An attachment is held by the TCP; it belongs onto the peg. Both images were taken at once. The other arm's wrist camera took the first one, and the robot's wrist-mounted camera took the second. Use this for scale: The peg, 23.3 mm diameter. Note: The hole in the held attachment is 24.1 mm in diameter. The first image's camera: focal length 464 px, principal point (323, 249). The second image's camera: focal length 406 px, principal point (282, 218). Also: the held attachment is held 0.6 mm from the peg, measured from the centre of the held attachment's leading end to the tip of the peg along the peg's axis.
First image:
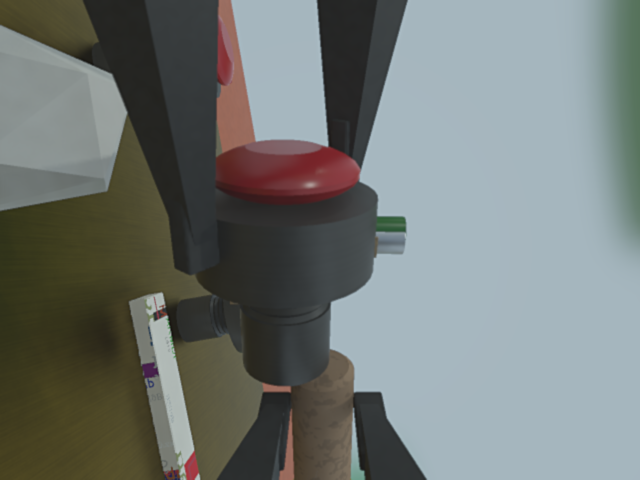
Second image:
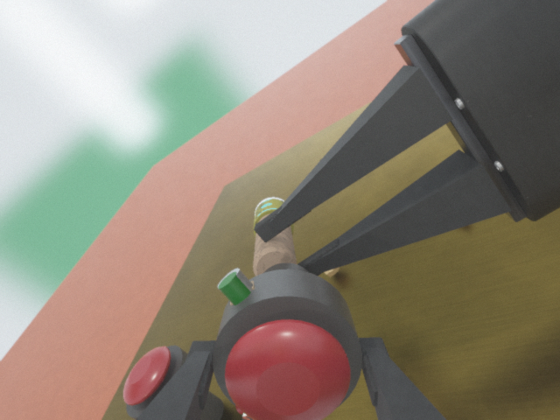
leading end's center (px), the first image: (286, 358)
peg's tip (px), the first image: (322, 364)
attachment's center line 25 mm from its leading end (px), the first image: (285, 298)
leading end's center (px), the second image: (286, 289)
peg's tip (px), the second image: (275, 268)
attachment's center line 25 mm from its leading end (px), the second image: (286, 313)
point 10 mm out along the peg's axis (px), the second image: (275, 276)
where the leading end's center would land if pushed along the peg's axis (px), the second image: (286, 289)
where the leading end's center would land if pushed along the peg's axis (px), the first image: (286, 359)

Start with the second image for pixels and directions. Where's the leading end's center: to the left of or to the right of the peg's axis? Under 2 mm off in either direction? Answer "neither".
right

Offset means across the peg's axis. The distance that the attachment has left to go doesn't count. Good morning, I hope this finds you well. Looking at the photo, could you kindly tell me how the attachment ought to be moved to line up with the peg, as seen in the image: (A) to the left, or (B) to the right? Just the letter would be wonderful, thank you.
A

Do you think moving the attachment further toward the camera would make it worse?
No

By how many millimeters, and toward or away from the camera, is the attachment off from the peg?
12.2 mm away from the camera.

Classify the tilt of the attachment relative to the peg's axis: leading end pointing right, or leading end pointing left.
right

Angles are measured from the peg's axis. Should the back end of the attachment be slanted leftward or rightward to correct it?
It should be slanted rightward.

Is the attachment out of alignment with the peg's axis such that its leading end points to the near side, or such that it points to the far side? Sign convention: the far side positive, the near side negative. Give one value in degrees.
0
